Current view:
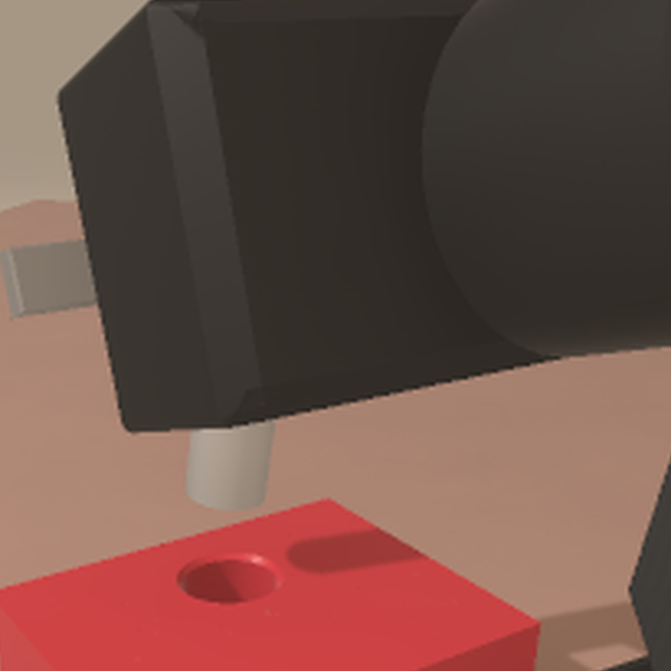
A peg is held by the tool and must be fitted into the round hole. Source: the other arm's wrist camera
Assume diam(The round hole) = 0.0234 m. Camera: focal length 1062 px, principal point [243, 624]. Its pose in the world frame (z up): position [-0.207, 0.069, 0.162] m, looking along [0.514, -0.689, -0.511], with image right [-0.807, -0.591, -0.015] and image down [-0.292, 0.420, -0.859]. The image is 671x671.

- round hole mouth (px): [230, 577]
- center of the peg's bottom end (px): [225, 493]
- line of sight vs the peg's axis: 66.4 degrees
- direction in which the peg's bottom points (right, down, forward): [-0.12, 0.85, 0.51]
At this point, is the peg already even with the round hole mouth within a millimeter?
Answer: no
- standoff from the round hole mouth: 20.9 mm
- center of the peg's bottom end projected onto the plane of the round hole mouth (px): [227, 571]
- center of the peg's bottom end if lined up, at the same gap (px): [228, 498]
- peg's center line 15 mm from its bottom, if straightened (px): [223, 433]
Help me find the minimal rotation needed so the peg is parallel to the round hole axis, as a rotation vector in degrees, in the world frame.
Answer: [-5, 6, 0]
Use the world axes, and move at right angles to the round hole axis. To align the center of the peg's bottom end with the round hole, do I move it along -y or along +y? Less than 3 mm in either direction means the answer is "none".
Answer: none
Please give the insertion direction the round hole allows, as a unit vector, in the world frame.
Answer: [0.00, 0.00, -1.00]
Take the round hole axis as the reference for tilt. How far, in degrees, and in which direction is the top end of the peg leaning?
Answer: 7.6° to the right
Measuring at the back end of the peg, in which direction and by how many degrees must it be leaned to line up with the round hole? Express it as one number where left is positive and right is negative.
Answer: +7.6°
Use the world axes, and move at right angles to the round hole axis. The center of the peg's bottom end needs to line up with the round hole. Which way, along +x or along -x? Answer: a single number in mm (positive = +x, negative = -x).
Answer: -2.1
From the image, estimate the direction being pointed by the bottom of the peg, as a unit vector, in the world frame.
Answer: [0.10, 0.08, -0.99]
